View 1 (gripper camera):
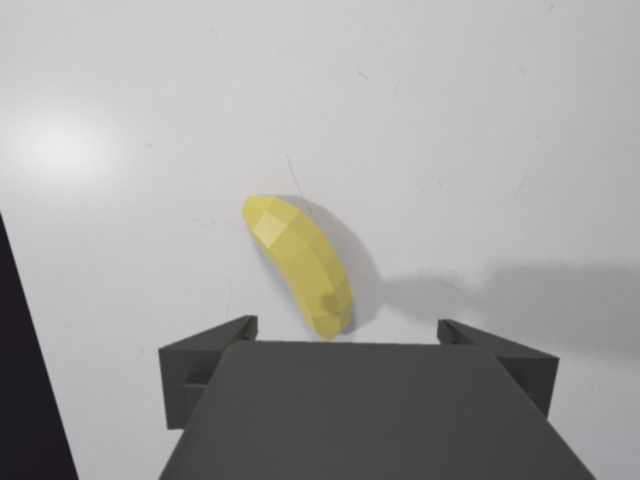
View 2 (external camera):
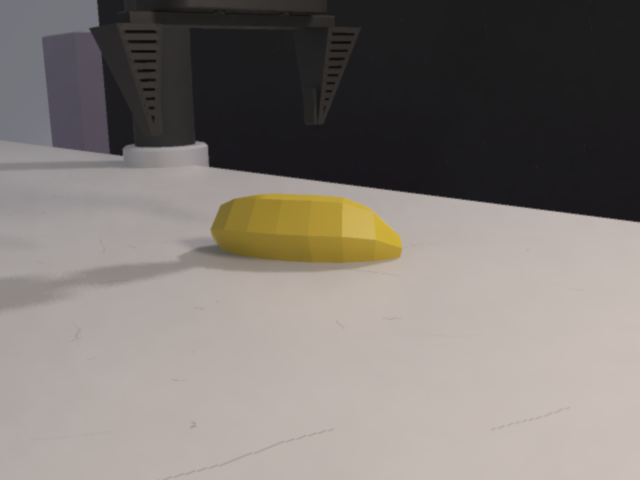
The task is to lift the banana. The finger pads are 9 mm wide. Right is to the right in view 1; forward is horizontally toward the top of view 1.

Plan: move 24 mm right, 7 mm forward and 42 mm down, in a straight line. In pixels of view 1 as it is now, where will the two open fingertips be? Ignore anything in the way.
[313, 278] and [456, 281]

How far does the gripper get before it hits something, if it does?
About 40 mm
